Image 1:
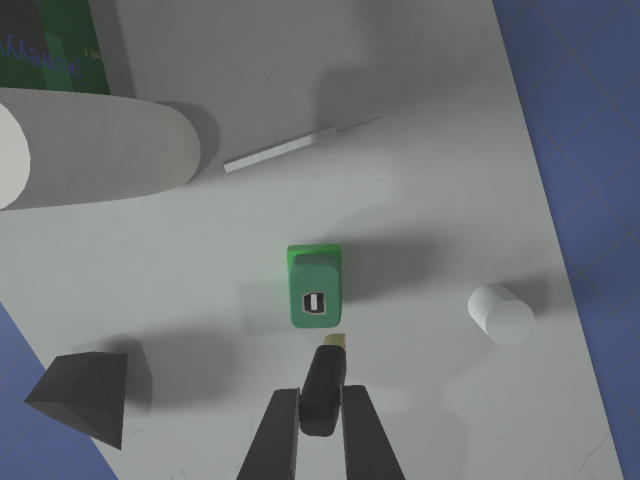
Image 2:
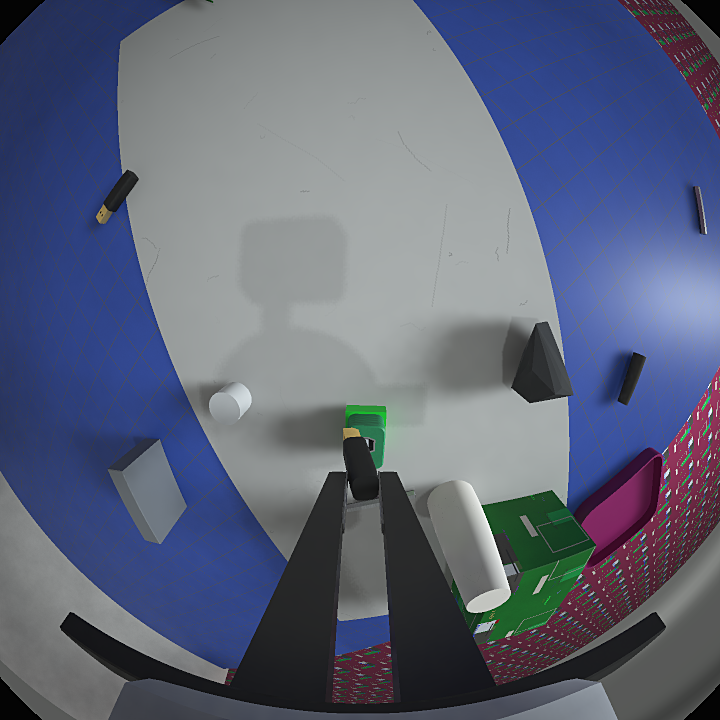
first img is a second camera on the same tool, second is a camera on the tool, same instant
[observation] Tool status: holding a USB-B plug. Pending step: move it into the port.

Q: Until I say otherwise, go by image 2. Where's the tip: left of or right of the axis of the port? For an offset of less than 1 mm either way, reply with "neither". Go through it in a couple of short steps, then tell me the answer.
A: Tip at (350, 434), port at (366, 445)
Gap along the axis ≈ 10.5 mm
Pushed straight in, it lands at (351, 425)
Its miss has a component of 15.3 px left
Scale that way ≈ 1.96 px/mm
Offset = 15.3 / 1.96 = 7.8 mm
Final answer: Left
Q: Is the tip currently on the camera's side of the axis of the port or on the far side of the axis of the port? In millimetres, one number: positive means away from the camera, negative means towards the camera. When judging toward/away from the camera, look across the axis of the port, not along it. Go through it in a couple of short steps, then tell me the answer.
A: Image 2: tip at (350, 434), port at (366, 445)
Image 1: tip at (335, 342), port at (313, 302)
Let g be the gap along the axis, d the offset away from image 2's camera, and s the offset to the right in image 2
s ≈ -7.8 mm
In image 2 it looks -5.0 mm out along the axis: 0.5 g + 0.87 d + 0.04 s = -5.0
In image 1 it looks 14.2 mm out along the axis: 0.4 g - 0.92 d + 0.07 s = 14.2
Solving: g = 10.5 mm, d = -11.4 mm
Final answer: -11.4
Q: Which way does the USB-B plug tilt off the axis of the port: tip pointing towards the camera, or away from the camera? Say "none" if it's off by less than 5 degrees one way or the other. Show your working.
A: If it were straight, the USB-B plug would be seen about 28° from end-on
It's seen about 30° from end-on
Its tail end leans 30 - 28 = 2° away from the camera, so its tip points towards the camera
Final answer: none
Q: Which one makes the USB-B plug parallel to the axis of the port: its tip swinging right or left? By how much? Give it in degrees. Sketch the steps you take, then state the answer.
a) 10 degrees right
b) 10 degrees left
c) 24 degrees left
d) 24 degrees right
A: Tip at (350, 434)
30 mm back along its center line: (361, 471)
If it were straight, that would be at (347, 471)
The difference has a component of 13.2 px right
At about 2.61 px/mm, that's 13.2 / 2.61 = 5.1 mm
Its tail end leans asin(5.1 / 30) = 10° that way, so its tip points left
Final answer: a
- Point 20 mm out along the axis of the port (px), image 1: (312, 326)
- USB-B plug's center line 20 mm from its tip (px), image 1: (327, 373)
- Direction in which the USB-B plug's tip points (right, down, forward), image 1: [0.17, -0.23, 0.96]
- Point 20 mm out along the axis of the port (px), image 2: (366, 466)
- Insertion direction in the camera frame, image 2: [0.00, -0.24, 0.97]
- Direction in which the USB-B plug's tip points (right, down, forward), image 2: [-0.17, -0.25, 0.95]
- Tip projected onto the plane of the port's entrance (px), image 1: (334, 329)
